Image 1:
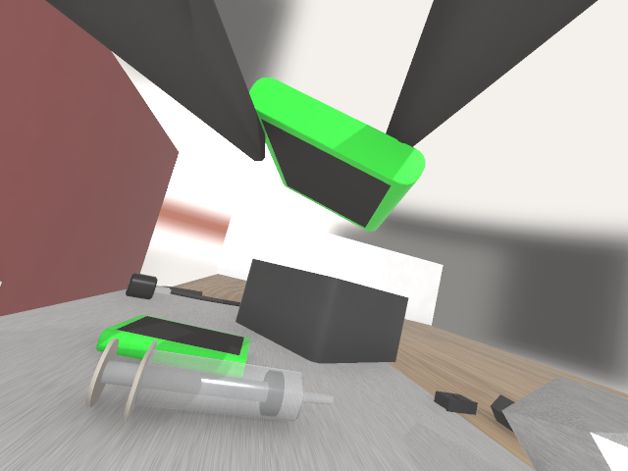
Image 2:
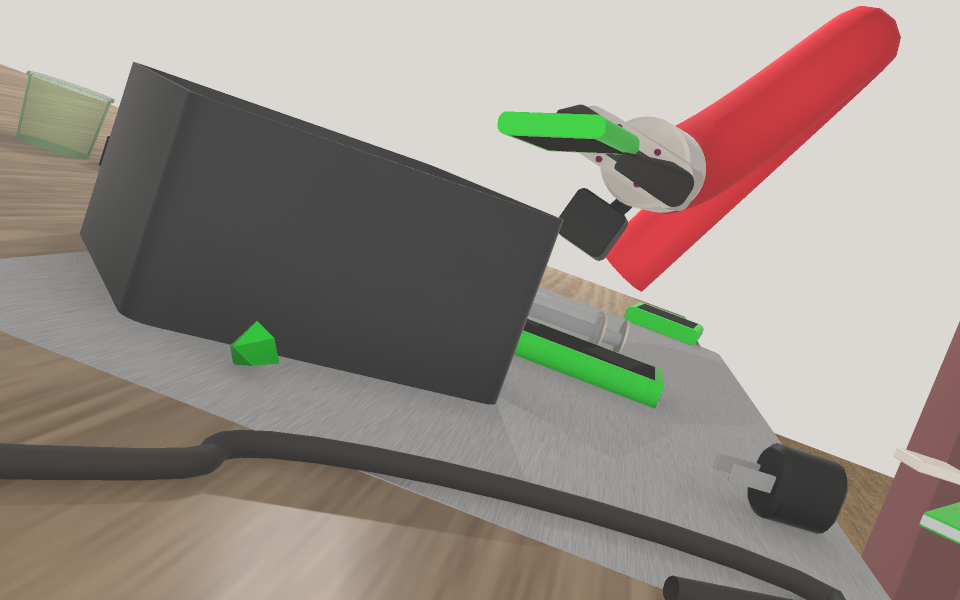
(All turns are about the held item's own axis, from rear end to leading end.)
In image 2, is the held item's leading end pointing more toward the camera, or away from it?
toward
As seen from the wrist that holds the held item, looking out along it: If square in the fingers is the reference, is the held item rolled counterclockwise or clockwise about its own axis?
clockwise
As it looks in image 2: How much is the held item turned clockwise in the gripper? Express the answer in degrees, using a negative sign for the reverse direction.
-29
